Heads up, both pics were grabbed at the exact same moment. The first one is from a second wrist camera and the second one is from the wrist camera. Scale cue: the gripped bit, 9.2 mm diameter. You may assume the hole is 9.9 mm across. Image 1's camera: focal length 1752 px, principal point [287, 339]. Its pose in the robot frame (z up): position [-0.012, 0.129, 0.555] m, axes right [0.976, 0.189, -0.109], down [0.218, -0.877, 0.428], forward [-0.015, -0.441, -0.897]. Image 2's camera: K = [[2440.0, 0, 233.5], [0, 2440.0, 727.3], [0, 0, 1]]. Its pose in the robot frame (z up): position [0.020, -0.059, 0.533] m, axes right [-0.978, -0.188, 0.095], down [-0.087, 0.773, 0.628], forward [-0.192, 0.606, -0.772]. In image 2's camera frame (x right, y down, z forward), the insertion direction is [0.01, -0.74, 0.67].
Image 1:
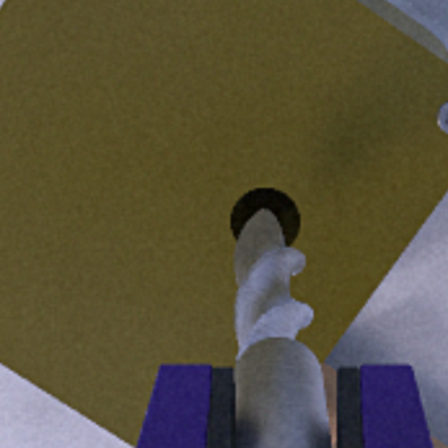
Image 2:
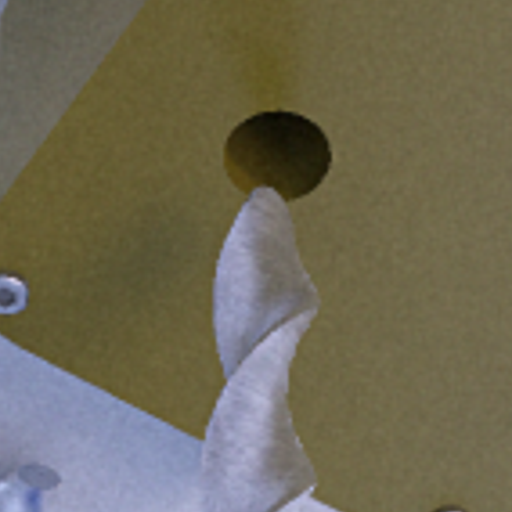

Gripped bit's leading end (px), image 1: [268, 241]
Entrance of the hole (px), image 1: [265, 221]
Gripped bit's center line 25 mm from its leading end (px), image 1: [272, 295]
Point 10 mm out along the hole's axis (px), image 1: [264, 238]
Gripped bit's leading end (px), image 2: [270, 230]
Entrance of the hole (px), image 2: [277, 157]
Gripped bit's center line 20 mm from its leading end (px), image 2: [263, 372]
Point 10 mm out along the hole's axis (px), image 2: [277, 223]
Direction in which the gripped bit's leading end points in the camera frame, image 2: [0.04, -0.72, 0.69]
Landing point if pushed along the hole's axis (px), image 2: [270, 155]
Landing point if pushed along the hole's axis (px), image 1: [269, 222]

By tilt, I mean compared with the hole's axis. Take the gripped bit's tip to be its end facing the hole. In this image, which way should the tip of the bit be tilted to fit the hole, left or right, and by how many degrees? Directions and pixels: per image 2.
Left, 2 degrees

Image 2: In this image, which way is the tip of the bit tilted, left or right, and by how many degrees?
Right, 2 degrees

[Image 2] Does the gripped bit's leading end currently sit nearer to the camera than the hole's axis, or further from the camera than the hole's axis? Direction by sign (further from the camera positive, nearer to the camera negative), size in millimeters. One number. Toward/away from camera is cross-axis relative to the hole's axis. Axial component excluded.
-0.2
